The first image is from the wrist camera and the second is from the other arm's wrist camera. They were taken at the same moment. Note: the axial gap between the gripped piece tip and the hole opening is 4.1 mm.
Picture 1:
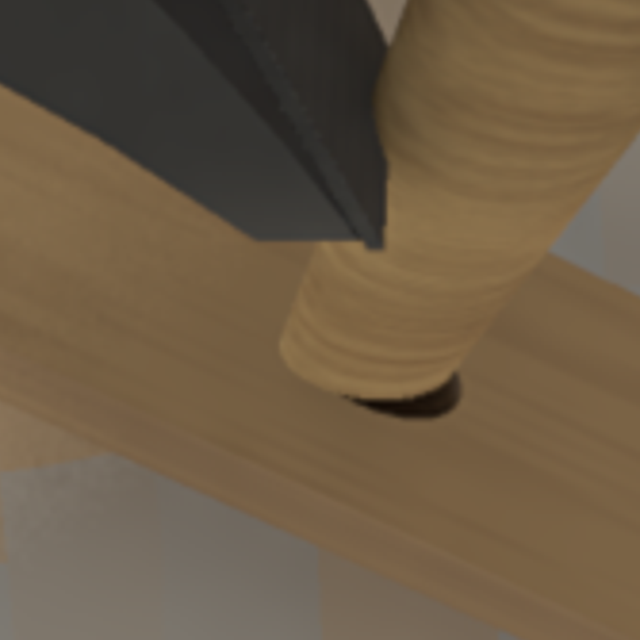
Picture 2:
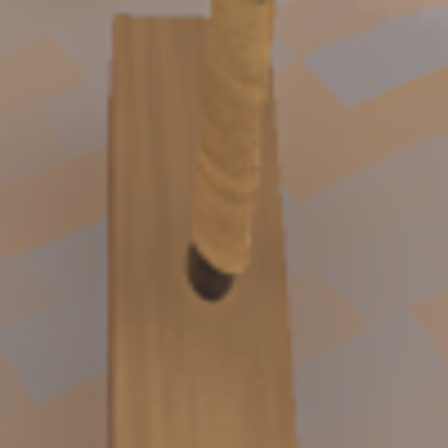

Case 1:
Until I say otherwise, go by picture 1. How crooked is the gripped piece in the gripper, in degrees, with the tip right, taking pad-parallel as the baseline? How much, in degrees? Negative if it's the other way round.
-19.6

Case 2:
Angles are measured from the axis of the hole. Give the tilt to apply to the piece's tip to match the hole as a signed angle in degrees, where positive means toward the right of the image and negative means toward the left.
+6.5°

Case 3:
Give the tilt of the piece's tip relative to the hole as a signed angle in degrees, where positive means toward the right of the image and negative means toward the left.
-6.5°

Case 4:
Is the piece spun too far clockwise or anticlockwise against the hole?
anticlockwise

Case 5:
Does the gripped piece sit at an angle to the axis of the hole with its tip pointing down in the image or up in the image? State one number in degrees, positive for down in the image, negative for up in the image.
-2.6

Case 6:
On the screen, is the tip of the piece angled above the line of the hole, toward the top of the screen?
Yes

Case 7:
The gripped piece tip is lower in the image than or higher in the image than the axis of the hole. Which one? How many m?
0.0005 m lower
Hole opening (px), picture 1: (379, 363)
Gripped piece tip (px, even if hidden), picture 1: (368, 354)
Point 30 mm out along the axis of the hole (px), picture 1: (383, 212)
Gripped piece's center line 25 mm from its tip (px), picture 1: (425, 254)
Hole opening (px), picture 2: (210, 266)
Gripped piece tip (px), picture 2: (219, 247)
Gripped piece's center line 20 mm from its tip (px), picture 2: (231, 119)
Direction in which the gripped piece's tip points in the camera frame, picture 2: [-0.04, 0.72, 0.69]
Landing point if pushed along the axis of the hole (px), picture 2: (216, 269)
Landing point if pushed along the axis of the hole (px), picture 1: (368, 371)

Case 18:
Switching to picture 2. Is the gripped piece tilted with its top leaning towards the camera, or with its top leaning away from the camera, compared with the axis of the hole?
Away

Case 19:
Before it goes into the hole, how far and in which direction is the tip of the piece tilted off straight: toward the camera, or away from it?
6.9° toward the camera

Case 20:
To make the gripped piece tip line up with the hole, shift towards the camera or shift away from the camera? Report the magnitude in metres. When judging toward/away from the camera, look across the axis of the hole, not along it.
0.0003 m away
